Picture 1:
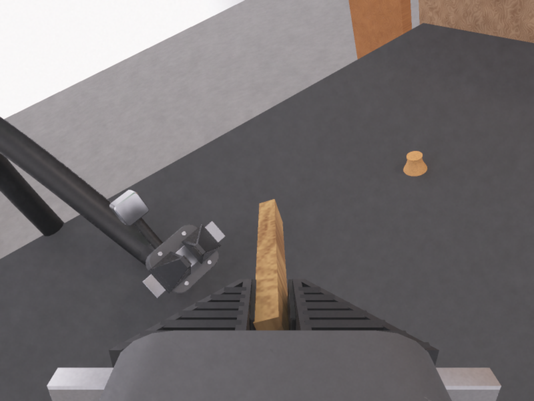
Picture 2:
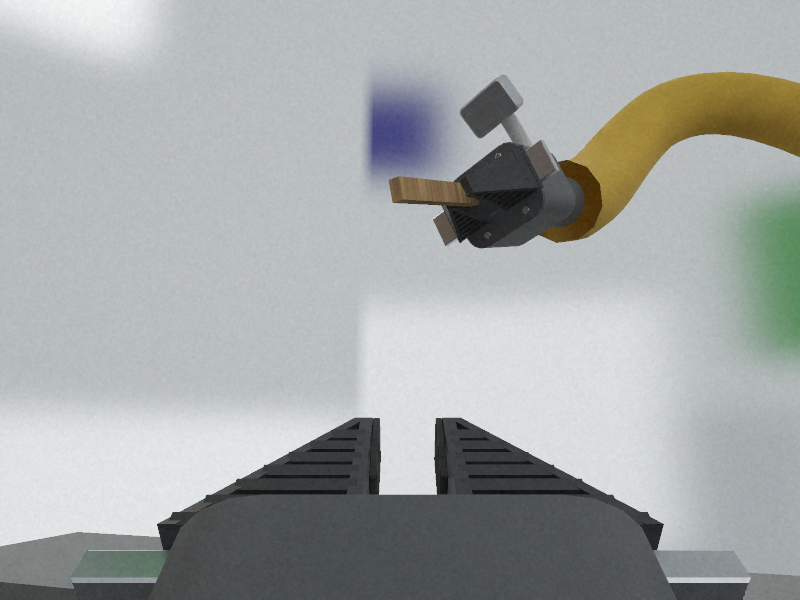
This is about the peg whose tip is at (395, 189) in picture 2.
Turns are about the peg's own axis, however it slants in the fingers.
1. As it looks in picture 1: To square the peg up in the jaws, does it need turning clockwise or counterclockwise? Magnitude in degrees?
18° clockwise
